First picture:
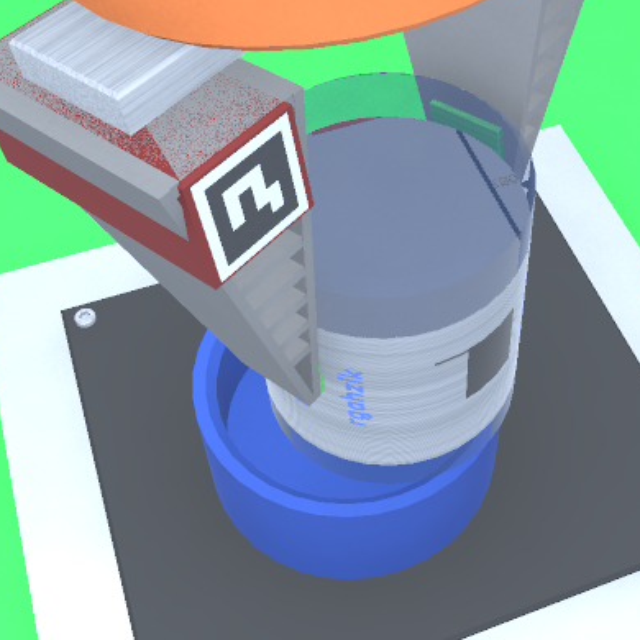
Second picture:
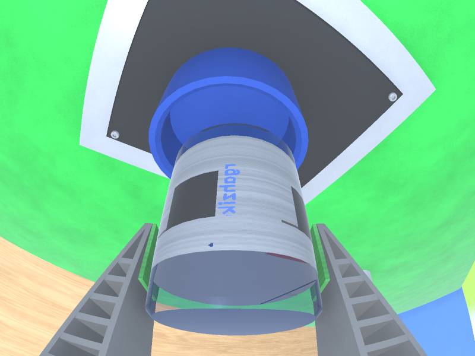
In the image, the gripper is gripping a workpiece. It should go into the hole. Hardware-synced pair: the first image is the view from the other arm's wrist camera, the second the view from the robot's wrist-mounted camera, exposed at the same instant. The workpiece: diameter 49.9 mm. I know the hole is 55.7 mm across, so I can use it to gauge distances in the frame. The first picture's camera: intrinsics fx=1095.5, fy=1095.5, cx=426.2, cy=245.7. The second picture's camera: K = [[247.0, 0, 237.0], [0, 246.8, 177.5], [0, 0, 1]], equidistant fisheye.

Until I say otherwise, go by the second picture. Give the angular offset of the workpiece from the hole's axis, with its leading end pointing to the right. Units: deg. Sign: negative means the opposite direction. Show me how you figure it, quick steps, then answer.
Leading end at (235, 170)
50 mm back along its center line: (234, 287)
If it were straight, that would be at (234, 289)
The difference has a component of 0.4 px to the left
At about 3.31 px/mm, that's 0.4 / 3.31 = 0.1 mm
Its tail end leans asin(0.1 / 50) = 0° that way
So: 0

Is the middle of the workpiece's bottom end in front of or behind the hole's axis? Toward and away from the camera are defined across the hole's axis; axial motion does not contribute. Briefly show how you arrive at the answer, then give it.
The second picture: leading end at (235, 170), hole at (227, 150)
The first picture: leading end at (391, 378), hole at (350, 371)
Let g be the gap along the axis, d the offset away from the second picture's camera, and s the offset to the right in the second picture
s ≈ 3.2 mm
In the second picture it looks 8.1 mm out along the axis: 0.67 g + 0.74 d - 0.02 s = 8.1
In the first picture it looks -1.9 mm out along the axis: 0.53 g - 0.6 d + 0.59 s = -1.9
Solving: g = 2.6 mm, d = 8.6 mm
So: behind

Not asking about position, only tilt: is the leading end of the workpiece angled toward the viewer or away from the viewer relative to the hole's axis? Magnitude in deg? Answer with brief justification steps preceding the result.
Leading end at (235, 170)
50 mm back along its center line: (234, 287)
If it were straight, that would be at (234, 289)
The difference has a component of 1.4 px toward the viewer
At about 0.89 px/mm, that's 1.4 / 0.89 = 1.6 mm
Its tail end leans asin(1.6 / 50) = 2° that way, so its leading end points away from the viewer
So: 2 deg away
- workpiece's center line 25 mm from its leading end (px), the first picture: (388, 304)
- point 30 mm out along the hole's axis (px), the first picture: (345, 284)
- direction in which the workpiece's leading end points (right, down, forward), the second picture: [0.00, -0.72, 0.69]
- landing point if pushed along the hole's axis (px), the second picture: (235, 165)
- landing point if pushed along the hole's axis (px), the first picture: (391, 384)
